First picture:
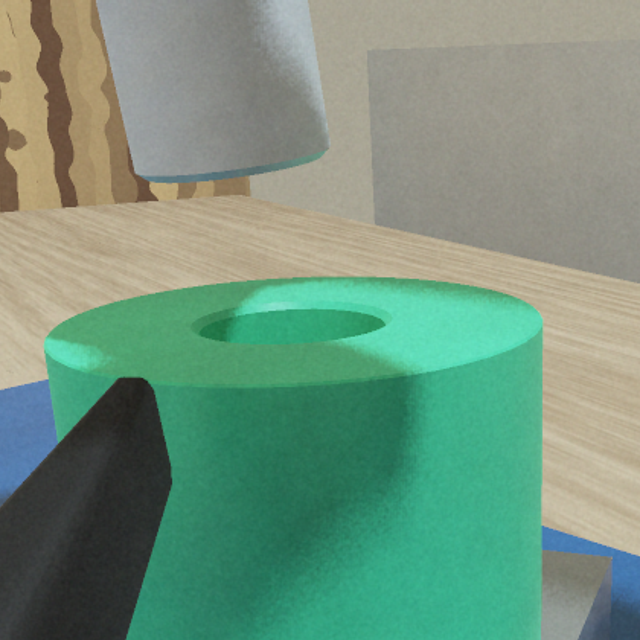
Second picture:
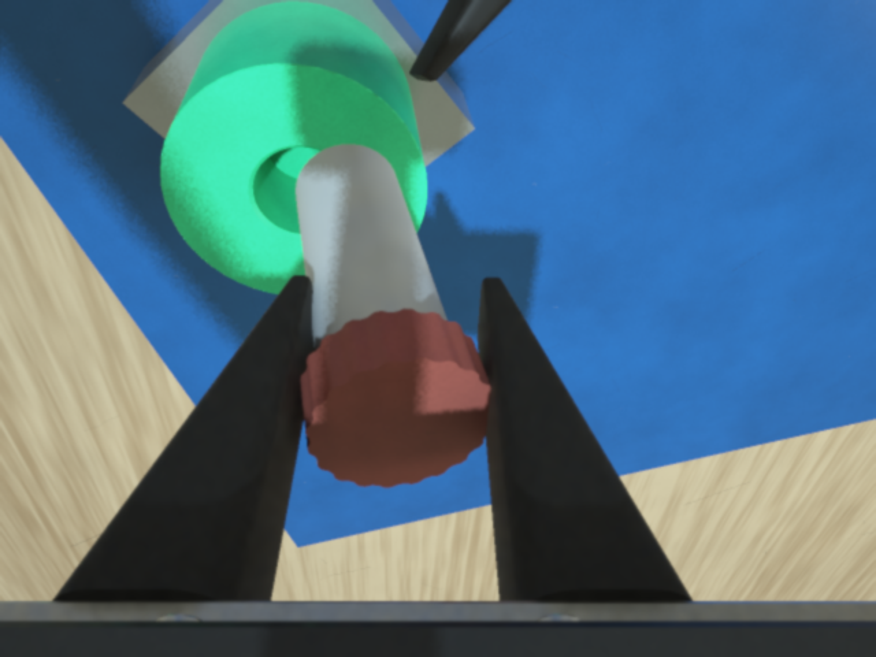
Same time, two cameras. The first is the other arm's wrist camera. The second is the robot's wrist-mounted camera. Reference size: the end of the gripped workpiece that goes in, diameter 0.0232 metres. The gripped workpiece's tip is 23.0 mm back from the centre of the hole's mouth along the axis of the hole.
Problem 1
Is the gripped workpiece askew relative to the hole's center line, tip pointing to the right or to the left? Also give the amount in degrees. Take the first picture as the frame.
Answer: 6° right

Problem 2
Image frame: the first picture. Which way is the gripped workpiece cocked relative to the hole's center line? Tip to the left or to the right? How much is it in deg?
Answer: 6° right

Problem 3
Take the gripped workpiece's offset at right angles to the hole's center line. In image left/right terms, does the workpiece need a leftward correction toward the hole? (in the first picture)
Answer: No

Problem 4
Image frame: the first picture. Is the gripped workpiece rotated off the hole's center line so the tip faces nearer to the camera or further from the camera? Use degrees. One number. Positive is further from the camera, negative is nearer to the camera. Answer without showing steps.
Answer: 2

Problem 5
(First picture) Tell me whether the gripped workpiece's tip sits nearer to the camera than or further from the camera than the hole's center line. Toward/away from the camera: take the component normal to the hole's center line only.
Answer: Nearer

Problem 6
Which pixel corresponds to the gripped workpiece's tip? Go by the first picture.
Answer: [235, 166]

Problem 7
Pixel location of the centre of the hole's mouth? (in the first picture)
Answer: [292, 320]

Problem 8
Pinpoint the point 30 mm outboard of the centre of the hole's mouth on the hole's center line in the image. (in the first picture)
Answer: [276, 100]

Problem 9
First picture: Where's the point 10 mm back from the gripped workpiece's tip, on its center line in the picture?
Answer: [218, 78]

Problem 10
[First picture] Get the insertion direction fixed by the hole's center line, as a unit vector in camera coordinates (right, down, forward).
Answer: [0.01, 0.94, 0.33]

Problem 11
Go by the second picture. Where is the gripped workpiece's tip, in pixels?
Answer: [347, 189]

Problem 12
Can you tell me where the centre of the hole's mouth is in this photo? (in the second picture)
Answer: [303, 194]

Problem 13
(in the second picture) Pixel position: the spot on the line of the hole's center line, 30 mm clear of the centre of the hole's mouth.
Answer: [297, 260]

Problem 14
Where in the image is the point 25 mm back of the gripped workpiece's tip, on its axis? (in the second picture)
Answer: [361, 251]

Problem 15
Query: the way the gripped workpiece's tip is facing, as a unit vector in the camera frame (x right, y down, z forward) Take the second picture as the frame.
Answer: [-0.22, -0.65, 0.73]

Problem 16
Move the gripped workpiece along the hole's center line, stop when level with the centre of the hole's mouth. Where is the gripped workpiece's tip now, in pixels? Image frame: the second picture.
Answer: [346, 144]

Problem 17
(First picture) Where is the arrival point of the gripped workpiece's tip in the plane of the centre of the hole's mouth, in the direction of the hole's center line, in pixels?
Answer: [251, 353]
